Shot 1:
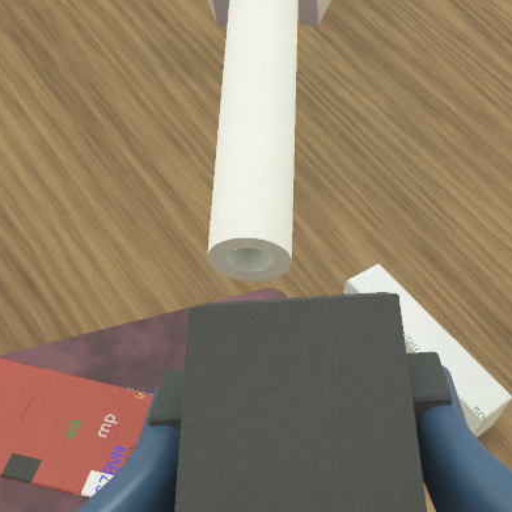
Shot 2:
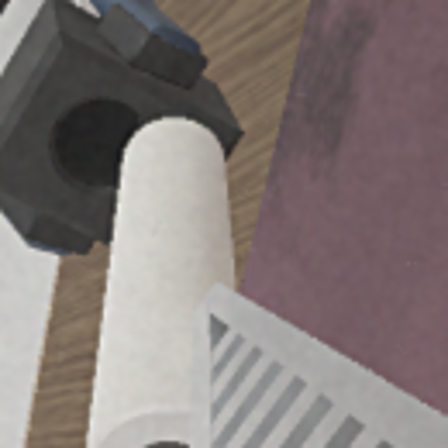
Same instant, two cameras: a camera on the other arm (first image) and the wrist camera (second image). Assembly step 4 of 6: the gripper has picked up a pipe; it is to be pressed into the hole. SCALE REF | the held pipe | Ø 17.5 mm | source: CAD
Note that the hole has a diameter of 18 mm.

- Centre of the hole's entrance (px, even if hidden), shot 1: (294, 350)
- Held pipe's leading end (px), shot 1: (249, 260)
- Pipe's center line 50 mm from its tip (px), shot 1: (259, 82)
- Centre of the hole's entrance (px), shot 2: (102, 145)
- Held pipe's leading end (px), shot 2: (174, 166)
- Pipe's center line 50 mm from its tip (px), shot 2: (171, 281)
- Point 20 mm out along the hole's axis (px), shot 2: (111, 181)
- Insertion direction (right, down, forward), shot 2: [-0.17, -0.49, 0.85]
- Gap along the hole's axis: 26.7 mm
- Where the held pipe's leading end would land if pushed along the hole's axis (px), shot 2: (156, 120)
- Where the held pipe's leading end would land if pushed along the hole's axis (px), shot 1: (248, 371)
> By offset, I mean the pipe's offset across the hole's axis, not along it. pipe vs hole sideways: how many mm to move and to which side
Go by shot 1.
8.6 mm, right
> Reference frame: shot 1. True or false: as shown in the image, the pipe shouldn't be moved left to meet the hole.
True
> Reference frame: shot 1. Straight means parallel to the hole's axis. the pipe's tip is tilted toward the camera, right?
no
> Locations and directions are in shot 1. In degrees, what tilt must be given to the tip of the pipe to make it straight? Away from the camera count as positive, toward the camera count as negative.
-7°
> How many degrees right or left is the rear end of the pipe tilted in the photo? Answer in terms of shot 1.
2° right.
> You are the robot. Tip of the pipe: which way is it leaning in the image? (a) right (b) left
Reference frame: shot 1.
b
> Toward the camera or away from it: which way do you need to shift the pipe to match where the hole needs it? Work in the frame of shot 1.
Toward
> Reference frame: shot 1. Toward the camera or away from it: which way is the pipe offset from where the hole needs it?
Away
